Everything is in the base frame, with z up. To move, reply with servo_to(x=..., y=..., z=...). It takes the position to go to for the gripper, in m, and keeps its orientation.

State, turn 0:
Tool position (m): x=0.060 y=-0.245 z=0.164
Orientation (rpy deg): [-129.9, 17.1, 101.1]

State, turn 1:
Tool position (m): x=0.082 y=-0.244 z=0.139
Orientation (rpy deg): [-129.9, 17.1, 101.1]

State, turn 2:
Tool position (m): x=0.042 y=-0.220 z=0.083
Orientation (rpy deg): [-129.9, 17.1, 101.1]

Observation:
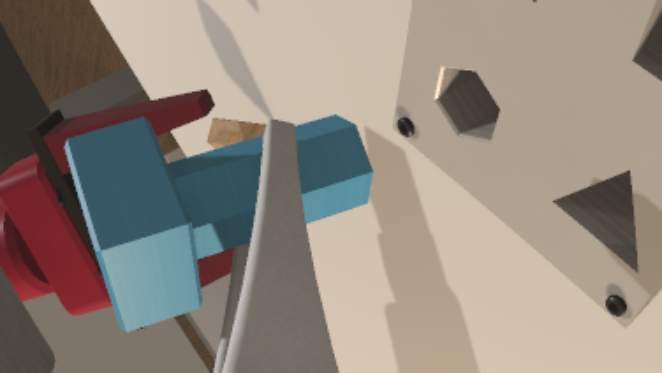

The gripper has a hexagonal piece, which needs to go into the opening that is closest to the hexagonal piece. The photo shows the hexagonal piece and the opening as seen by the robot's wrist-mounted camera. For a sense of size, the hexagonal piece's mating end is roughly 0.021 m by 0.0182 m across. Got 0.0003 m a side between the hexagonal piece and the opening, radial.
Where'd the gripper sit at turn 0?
x=0.060 y=-0.245 z=0.164
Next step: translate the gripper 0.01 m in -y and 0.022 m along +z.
servo_to(x=0.042, y=-0.230, z=0.105)
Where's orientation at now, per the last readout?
[-129.9, 17.1, 101.1]
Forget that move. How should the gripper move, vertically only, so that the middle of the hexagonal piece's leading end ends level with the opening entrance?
servo_to(x=0.042, y=-0.220, z=0.044)
